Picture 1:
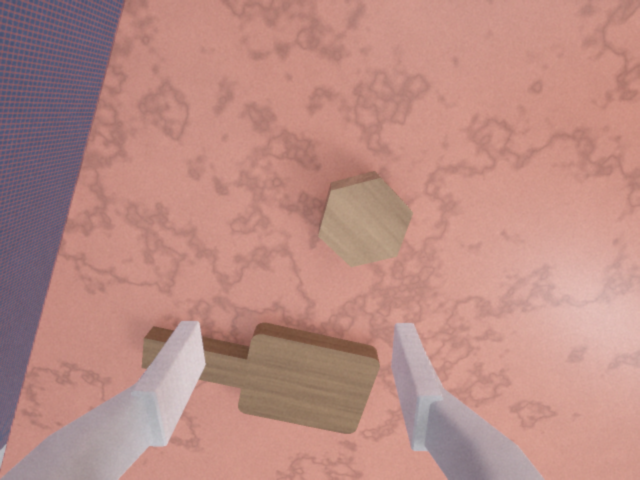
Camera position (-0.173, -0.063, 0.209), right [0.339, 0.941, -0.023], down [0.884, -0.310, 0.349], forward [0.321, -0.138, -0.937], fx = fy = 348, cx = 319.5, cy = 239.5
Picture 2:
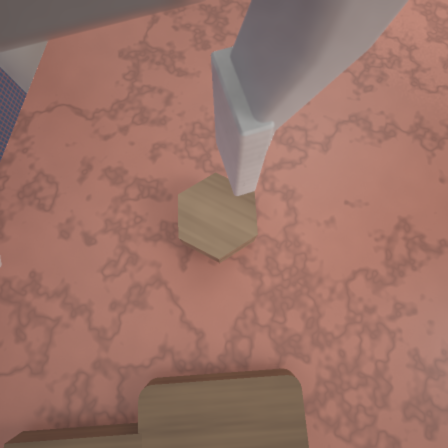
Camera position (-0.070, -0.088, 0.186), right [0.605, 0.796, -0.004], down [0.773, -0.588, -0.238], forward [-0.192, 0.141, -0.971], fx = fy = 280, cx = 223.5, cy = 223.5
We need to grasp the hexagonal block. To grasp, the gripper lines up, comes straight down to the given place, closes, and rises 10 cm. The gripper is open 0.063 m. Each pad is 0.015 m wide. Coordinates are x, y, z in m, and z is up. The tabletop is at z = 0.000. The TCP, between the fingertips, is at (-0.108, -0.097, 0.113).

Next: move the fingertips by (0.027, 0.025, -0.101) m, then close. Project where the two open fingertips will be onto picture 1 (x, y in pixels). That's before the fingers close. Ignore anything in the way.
(312, 264) and (414, 265)

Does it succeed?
No.
